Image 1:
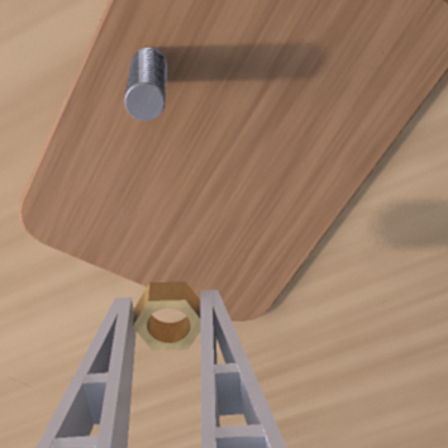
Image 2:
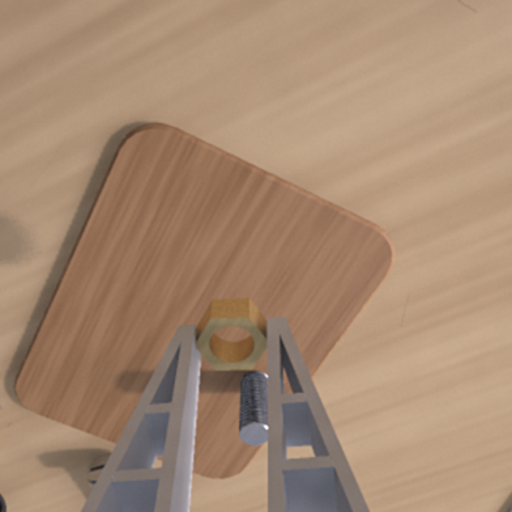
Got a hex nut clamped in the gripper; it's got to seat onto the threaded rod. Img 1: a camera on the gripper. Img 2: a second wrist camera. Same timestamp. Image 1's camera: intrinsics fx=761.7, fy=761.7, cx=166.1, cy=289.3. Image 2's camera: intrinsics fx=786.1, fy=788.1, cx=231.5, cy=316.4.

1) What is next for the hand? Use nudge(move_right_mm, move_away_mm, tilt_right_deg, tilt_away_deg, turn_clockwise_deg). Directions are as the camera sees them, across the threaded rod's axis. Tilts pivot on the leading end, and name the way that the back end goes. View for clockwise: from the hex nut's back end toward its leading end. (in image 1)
nudge(-7.8, -40.0, 0, 1, 0)
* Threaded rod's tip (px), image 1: [144, 102]
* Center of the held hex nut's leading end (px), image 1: [169, 305]
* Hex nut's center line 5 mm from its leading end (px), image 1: [168, 320]
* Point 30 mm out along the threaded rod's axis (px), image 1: [135, 177]
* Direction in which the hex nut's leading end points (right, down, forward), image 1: [0.03, -0.58, 0.81]
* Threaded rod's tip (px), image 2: [254, 434]
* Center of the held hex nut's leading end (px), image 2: [232, 324]
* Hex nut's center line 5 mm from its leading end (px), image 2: [232, 339]
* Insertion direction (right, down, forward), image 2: [0.03, -0.57, 0.82]
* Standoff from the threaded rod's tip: 10.7 mm
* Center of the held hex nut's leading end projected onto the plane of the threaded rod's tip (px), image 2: [234, 294]
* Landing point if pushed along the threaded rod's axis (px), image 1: [170, 276]
